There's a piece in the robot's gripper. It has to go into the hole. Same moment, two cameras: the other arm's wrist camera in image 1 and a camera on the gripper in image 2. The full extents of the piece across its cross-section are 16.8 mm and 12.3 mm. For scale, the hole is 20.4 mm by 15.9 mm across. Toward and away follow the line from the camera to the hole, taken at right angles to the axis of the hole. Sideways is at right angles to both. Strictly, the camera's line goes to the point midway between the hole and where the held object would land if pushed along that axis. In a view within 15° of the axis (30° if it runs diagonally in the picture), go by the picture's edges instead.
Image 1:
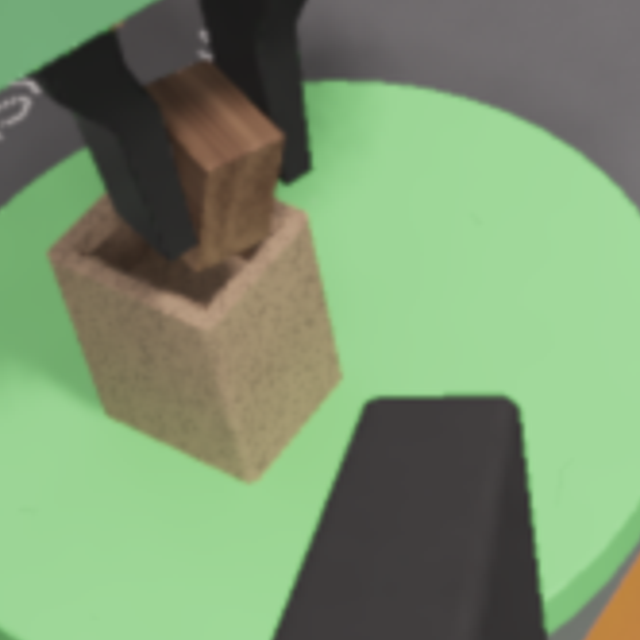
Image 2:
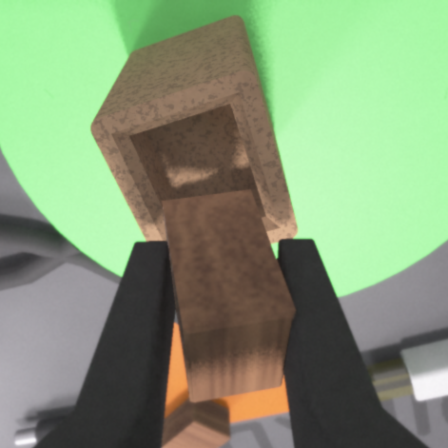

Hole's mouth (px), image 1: (179, 235)
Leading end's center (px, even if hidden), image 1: (196, 217)
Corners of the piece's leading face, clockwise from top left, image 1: (128, 197), (195, 166), (264, 238), (197, 271)
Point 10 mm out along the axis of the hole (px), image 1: (165, 187)
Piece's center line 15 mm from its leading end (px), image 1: (204, 144)
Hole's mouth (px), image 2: (201, 183)
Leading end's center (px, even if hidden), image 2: (207, 235)
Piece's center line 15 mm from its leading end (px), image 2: (227, 317)
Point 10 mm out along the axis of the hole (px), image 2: (198, 219)
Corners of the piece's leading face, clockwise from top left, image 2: (165, 200), (246, 190), (242, 265), (173, 275)
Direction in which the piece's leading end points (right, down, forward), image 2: [-0.18, -0.69, 0.70]
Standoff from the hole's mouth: 7 mm
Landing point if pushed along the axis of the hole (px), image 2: (208, 210)
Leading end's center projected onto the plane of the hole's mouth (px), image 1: (205, 250)
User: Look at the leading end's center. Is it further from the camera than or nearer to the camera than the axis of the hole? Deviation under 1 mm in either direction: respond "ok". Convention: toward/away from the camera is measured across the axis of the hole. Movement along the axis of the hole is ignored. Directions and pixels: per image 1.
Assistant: Nearer
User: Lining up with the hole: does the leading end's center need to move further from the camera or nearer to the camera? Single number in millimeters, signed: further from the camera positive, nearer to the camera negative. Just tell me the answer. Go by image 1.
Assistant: +4
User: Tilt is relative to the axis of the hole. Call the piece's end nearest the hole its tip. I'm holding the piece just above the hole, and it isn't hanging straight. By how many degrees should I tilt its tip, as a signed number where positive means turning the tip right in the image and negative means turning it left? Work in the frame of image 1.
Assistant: 13.8°
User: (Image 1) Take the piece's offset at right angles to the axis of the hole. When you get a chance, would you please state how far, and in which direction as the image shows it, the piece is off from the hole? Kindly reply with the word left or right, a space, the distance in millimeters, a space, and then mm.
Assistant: right 3 mm
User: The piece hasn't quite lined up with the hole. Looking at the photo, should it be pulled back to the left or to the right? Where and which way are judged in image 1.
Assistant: It should be pulled back to the left.
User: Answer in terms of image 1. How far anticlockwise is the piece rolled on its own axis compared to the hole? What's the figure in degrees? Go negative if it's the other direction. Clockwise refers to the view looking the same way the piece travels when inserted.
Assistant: -16.8
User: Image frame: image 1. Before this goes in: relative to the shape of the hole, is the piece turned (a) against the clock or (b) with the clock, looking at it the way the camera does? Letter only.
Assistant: b
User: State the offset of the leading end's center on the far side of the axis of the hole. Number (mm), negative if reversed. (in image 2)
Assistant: +5
